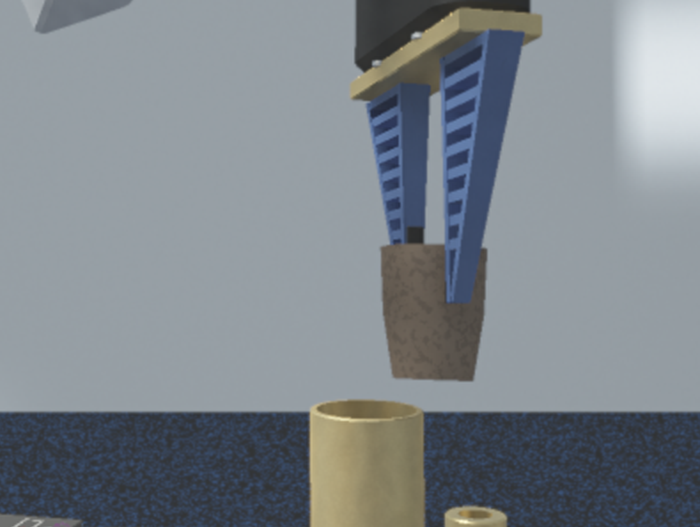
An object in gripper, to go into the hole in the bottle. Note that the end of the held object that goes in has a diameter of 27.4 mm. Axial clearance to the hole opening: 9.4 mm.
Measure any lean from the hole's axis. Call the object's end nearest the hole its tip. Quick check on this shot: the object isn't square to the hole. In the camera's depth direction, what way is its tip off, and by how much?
Toward the camera, 9°
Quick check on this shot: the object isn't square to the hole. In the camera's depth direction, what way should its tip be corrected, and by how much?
Away from the camera, 9°
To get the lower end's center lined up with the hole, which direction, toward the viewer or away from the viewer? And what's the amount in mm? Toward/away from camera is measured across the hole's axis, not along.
Hard to tell from this view: somewhere between 1 mm toward and 10 mm away. I'd look again from closer, or from another side.
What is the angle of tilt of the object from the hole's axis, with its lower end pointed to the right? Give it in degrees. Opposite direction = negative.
-1
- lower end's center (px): (432, 379)
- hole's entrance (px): (366, 409)
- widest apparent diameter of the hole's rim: 100 px
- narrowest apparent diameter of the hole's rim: 19 px
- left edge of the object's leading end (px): (392, 378)
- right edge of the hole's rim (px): (416, 410)
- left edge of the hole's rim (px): (316, 408)
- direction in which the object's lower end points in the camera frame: [-0.04, 0.99, -0.15]
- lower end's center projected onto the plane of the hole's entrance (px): (433, 414)
